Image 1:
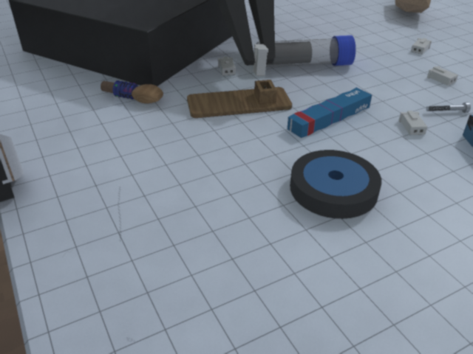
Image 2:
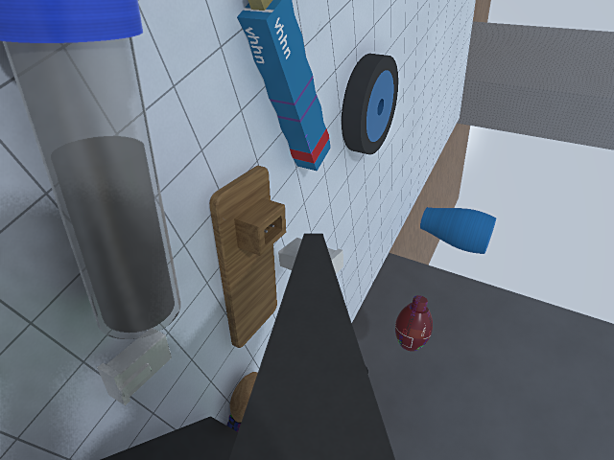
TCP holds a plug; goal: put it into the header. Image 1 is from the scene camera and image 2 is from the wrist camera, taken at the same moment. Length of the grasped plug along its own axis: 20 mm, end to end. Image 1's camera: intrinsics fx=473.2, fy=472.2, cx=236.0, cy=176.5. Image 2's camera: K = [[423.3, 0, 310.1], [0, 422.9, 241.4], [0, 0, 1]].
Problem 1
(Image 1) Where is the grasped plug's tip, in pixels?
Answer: [258, 73]
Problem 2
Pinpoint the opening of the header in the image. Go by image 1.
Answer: [265, 85]
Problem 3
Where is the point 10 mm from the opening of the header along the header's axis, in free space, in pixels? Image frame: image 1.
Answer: [266, 72]
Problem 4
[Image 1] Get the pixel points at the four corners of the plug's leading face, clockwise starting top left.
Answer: [252, 70], [261, 70], [265, 76], [256, 76]
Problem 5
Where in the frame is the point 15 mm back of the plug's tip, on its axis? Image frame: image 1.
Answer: [260, 53]
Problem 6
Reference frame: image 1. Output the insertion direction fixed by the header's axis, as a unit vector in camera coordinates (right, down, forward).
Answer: [-0.01, 0.79, 0.62]
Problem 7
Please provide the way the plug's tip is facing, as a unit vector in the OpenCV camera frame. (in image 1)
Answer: [-0.07, 0.85, 0.52]
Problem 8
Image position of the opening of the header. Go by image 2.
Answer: [273, 230]
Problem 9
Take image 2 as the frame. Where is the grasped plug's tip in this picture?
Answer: [288, 251]
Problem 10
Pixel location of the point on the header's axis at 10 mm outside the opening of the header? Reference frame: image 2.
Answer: [296, 237]
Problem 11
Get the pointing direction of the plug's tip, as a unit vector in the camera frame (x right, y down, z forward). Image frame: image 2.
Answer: [-0.80, -0.27, 0.53]
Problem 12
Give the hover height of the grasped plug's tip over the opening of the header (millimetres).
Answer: 8.4 mm
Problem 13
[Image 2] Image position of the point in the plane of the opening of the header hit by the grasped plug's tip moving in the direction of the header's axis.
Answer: [269, 244]
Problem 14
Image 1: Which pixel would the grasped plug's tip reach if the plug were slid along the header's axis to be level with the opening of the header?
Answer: [258, 83]
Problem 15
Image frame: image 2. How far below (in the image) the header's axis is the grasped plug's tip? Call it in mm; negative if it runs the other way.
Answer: 5.7
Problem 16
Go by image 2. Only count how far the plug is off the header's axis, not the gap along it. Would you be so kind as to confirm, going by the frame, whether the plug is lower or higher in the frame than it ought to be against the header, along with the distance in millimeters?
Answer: Lower, 5.7 mm
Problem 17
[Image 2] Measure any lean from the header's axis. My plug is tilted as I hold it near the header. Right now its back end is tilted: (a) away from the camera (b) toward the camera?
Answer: b
